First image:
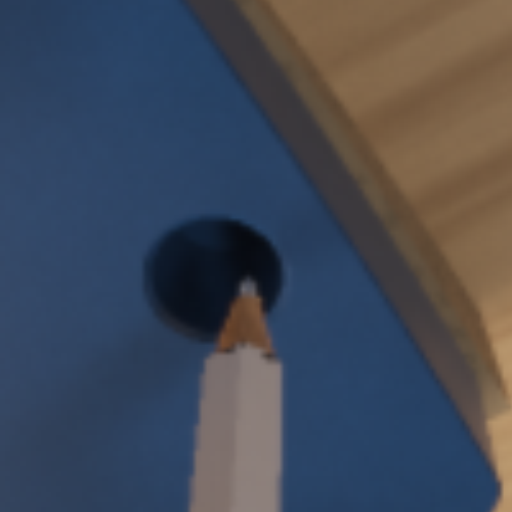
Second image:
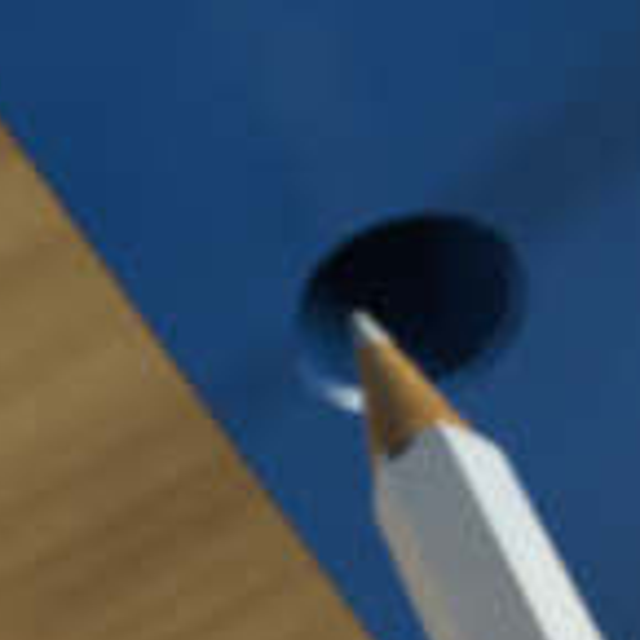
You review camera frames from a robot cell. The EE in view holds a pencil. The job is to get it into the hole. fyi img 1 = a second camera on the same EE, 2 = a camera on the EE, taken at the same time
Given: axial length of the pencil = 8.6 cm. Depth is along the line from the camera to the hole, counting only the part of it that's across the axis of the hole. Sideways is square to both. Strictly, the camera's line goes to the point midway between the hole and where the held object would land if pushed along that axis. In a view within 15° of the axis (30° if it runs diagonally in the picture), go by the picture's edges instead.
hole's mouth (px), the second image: (406, 314)
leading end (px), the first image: (248, 282)
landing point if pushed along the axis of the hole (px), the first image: (248, 281)
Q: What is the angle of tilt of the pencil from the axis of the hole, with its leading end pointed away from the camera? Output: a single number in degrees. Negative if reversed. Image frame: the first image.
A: -2.6
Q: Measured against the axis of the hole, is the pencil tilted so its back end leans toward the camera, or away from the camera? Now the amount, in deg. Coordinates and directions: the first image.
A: away, 2.6 degrees
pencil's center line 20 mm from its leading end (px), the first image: (242, 394)
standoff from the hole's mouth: 0 mm
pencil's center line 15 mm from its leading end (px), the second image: (423, 455)
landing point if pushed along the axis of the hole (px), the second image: (356, 316)
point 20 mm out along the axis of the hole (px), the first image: (206, 383)
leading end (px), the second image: (356, 318)
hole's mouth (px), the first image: (216, 280)
